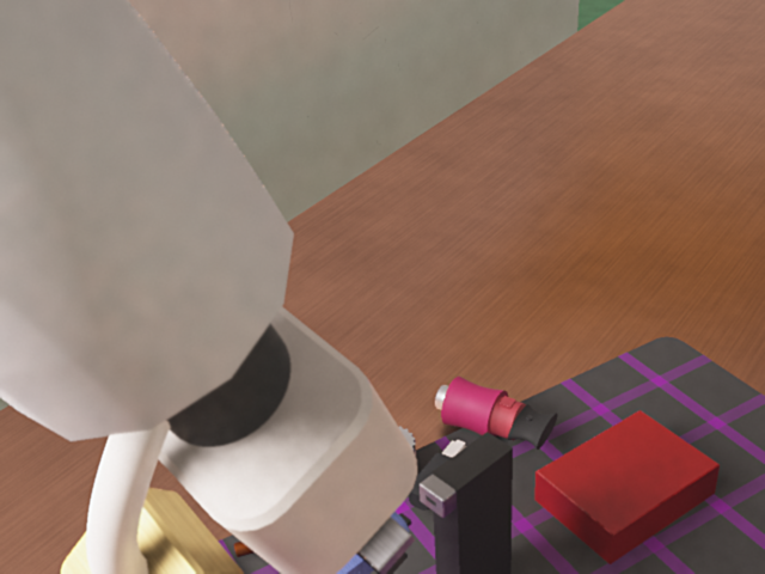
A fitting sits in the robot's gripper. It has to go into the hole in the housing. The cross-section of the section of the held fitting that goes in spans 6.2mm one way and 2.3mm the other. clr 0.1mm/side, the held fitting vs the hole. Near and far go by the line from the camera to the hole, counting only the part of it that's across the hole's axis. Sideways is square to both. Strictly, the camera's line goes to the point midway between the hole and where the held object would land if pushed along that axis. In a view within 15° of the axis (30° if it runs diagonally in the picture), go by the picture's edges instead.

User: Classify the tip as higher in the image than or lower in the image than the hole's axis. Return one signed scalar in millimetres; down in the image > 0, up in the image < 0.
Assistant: -0.4

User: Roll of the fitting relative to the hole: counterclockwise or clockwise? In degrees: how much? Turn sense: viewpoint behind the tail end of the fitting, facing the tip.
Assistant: Can't tell exactly from this view: probably between 24° clockwise and 14° counterclockwise. A closer look or another angle would help.

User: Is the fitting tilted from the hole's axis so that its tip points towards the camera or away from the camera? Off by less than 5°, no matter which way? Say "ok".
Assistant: ok

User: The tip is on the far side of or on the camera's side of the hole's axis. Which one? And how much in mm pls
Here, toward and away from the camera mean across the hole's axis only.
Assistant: Camera's side, 3.8 mm

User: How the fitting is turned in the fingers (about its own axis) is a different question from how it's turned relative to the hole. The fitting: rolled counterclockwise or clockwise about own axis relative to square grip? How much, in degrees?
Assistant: Unclear from this view: probably between 18° clockwise and 19° counterclockwise. I'd look again from closer, or from another side.
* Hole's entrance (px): [431, 501]
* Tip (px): [406, 518]
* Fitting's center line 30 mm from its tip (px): [352, 559]
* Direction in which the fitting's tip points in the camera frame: [0.73, -0.40, 0.55]
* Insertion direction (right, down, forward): [0.73, -0.40, 0.55]
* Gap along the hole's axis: 16.0 mm
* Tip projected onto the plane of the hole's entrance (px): [433, 497]
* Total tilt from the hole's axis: 0°
